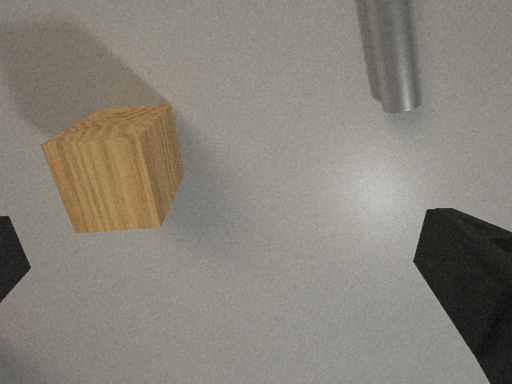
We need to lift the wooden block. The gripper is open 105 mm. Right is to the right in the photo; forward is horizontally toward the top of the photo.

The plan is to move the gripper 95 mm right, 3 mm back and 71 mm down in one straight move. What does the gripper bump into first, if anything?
Nothing

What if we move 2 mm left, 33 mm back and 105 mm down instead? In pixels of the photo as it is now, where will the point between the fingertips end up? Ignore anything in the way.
[234, 179]

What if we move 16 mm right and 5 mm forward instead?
[280, 223]
